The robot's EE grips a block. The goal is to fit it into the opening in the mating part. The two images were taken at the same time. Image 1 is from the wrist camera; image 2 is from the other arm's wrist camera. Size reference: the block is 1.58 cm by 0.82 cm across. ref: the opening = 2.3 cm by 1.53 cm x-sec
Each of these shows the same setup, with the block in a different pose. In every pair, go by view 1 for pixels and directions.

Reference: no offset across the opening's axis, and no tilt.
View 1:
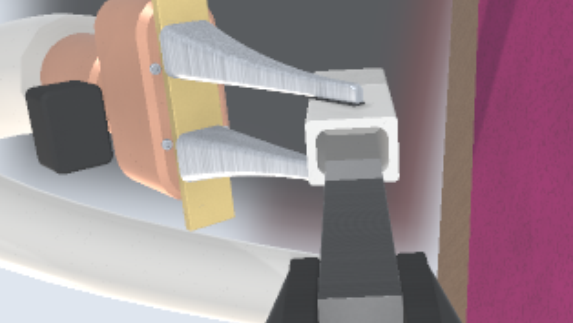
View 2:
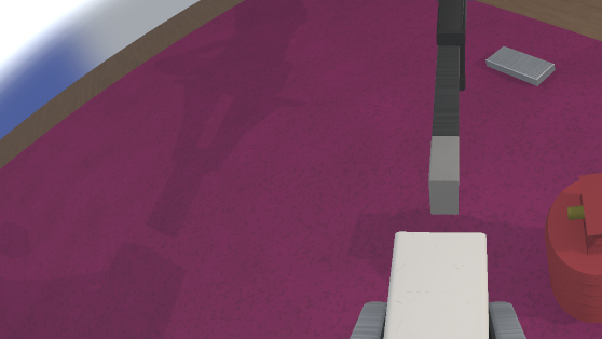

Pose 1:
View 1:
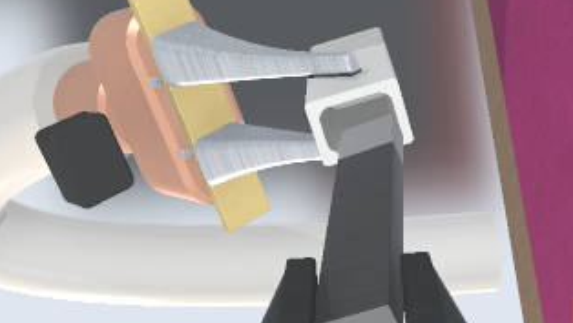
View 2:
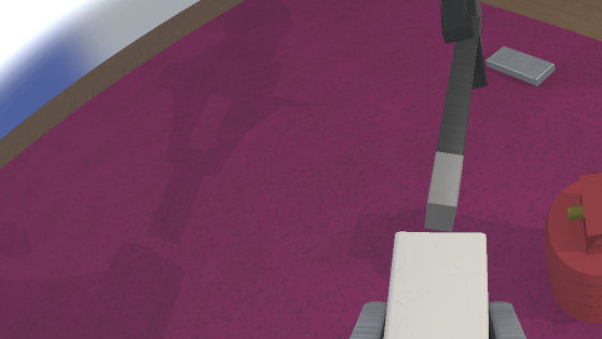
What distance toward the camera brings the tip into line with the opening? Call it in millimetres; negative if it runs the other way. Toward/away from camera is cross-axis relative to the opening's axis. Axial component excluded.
-1.6
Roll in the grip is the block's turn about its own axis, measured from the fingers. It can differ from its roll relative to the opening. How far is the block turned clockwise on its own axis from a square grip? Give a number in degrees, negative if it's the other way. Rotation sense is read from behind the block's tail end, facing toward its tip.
-20
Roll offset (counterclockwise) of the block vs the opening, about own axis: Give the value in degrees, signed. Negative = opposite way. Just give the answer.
6
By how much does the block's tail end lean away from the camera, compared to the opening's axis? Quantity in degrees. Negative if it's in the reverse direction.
7
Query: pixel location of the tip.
x=372, y=134
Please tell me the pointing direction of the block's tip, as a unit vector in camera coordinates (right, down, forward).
[0.07, -0.50, 0.87]
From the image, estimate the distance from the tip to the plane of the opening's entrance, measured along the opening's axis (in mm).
16.9 mm

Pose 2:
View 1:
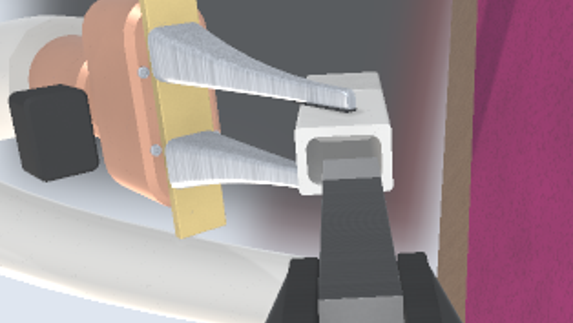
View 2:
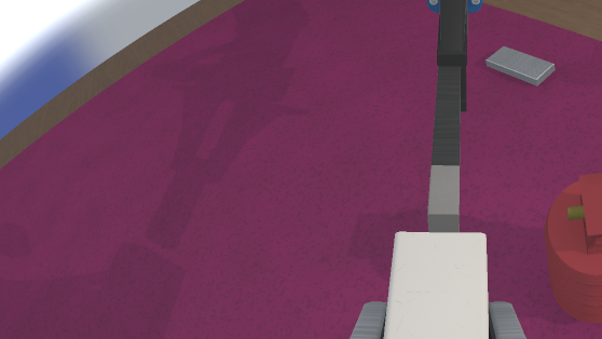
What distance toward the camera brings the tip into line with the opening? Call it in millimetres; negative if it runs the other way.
0.1
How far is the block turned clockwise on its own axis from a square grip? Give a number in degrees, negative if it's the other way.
0
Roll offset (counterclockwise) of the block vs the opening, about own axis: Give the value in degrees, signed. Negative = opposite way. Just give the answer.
0
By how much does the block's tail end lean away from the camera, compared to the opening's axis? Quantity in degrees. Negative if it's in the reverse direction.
0
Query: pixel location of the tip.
x=350, y=172
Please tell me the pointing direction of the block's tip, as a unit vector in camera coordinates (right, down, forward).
[-0.02, -0.33, 0.94]
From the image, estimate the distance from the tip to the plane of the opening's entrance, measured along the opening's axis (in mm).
11.3 mm
